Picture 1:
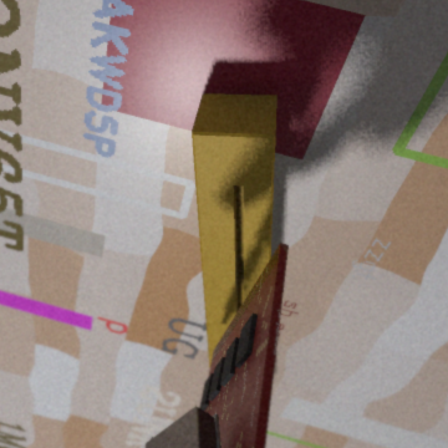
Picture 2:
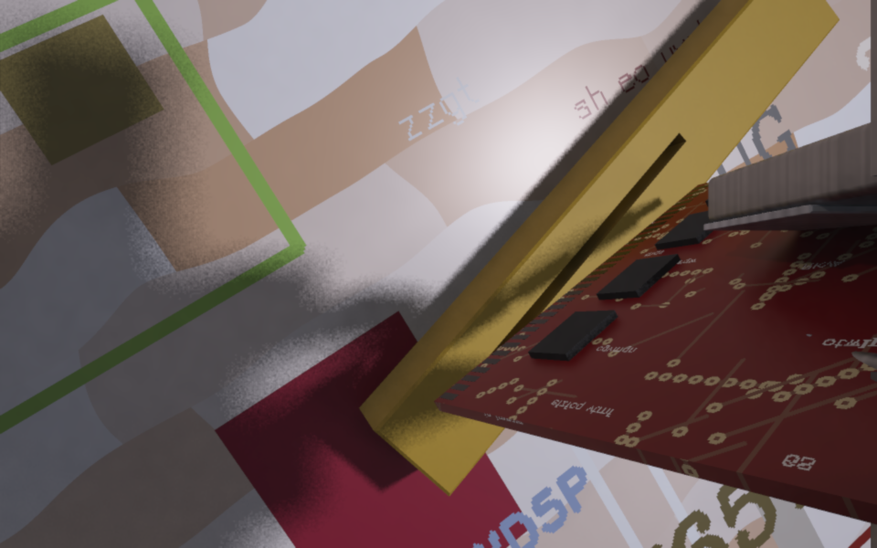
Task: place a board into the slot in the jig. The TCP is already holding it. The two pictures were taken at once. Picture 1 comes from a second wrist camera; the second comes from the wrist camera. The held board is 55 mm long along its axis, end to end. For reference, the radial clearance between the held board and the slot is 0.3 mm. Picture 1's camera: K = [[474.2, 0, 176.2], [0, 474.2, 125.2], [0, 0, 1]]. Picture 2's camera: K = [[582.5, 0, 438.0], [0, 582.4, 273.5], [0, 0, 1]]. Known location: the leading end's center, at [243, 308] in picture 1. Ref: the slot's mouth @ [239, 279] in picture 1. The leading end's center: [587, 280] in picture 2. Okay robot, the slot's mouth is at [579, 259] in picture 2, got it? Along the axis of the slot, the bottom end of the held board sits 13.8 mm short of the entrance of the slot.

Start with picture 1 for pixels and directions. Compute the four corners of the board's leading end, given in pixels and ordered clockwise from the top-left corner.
[278, 244], [287, 247], [219, 350], [214, 348]

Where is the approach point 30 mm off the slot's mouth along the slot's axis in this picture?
[228, 391]

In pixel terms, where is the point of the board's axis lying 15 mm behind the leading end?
[231, 374]

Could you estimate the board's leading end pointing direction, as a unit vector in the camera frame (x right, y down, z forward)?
[0.26, -0.70, 0.67]

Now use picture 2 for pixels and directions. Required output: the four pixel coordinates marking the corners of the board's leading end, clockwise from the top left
[439, 395], [693, 187], [697, 195], [445, 405]

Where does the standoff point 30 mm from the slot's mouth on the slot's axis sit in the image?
[691, 253]

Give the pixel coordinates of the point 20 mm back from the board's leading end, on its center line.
[695, 268]

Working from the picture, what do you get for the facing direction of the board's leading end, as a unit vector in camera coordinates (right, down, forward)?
[-0.47, 0.09, 0.88]

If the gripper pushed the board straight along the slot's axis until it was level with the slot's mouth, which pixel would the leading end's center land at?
[548, 279]

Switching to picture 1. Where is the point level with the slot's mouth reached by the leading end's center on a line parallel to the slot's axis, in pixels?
[246, 262]

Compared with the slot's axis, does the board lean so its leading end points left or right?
right

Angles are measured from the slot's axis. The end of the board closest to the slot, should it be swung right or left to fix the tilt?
It should be swung left.

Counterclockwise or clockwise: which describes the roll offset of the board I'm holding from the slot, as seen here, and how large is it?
Clockwise, 15°.

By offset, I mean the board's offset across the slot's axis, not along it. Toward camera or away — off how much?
7 mm toward the camera.

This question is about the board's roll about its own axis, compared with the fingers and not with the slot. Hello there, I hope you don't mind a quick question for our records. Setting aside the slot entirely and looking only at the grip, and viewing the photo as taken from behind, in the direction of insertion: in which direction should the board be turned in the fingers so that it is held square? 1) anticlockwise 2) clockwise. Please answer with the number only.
2

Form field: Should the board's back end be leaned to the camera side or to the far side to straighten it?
The back end should be leaned 12° to the camera side.

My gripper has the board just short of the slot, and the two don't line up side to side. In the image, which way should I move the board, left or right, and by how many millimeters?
Left, 1 mm

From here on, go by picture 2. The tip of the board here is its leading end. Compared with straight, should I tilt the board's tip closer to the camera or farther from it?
Farther from the camera.
